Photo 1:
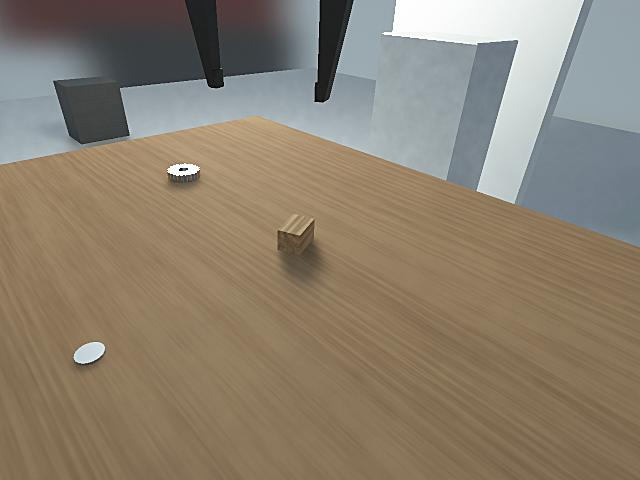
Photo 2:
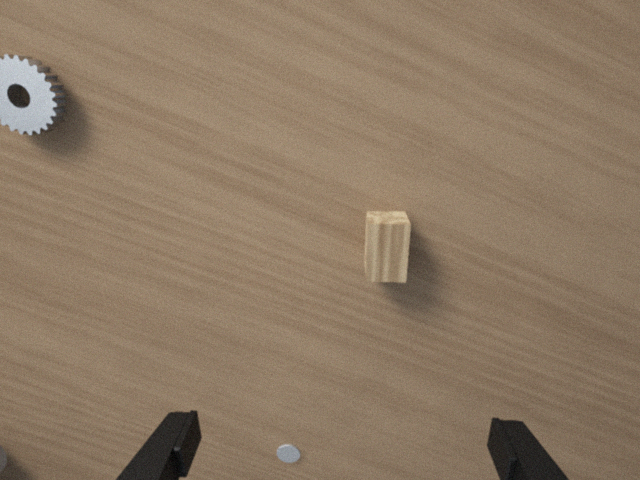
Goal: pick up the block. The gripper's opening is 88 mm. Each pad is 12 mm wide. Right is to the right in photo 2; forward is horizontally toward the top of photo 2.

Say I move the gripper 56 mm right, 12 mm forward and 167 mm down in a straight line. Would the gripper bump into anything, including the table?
Yes
